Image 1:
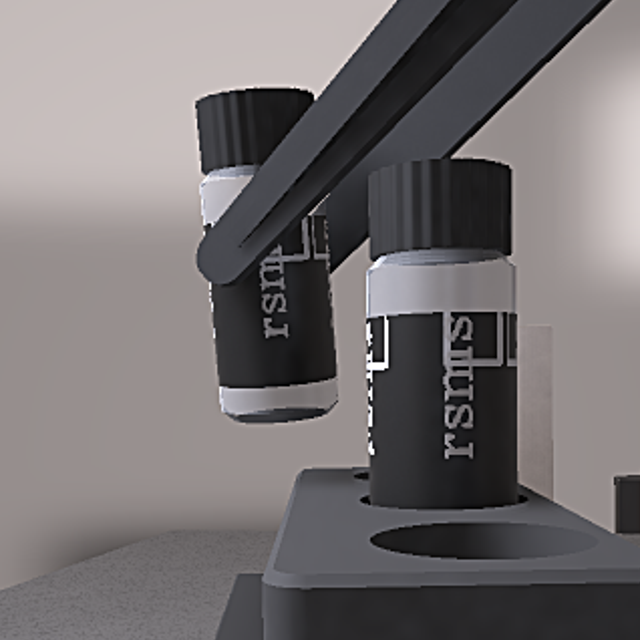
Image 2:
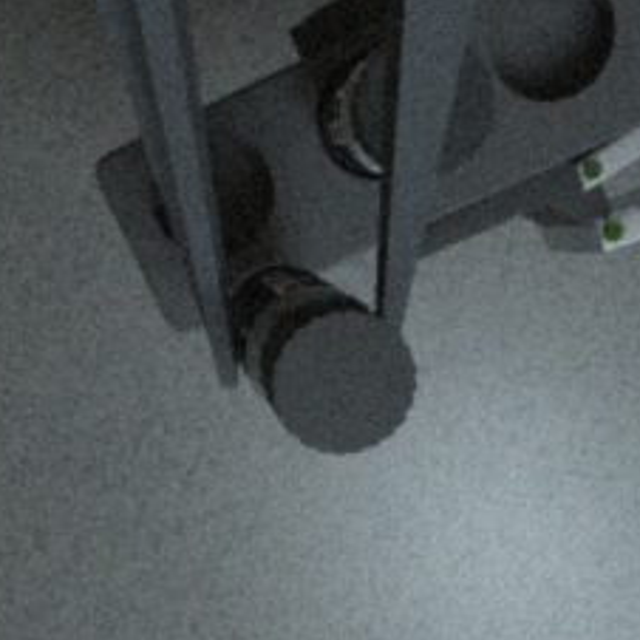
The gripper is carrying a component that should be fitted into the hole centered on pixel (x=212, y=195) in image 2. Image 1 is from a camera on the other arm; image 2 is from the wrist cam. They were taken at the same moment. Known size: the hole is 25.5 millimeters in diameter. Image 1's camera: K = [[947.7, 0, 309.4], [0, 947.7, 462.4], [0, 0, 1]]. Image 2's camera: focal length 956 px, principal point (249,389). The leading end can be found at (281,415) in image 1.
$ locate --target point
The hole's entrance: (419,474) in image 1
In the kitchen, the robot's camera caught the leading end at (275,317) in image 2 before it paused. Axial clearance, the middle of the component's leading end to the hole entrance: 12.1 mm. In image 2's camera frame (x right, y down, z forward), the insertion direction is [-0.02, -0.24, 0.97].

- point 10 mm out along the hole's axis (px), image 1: (419,422)
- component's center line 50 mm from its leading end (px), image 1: (258,139)
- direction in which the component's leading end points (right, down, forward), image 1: [0.08, 0.98, 0.20]
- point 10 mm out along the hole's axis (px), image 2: (211,197)
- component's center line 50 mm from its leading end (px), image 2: (334,373)
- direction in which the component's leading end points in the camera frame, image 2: [-0.15, -0.24, 0.96]
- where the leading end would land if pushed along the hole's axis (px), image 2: (273,307)
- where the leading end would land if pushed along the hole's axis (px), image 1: (282,478)

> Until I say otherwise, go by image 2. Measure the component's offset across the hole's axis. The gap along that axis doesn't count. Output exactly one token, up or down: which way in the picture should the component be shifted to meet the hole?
up

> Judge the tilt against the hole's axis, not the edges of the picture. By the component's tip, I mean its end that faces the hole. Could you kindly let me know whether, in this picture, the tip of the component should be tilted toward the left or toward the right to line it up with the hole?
The tip should be tilted toward the right.

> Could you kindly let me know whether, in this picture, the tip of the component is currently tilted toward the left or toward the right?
The tip is tilted toward the left.

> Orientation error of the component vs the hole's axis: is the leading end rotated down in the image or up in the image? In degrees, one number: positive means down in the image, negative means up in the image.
0

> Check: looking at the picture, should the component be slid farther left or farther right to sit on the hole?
Farther left

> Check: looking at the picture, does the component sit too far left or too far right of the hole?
Too far right

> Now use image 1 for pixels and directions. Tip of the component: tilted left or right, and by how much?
Right by 3°

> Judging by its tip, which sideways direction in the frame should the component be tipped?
Left
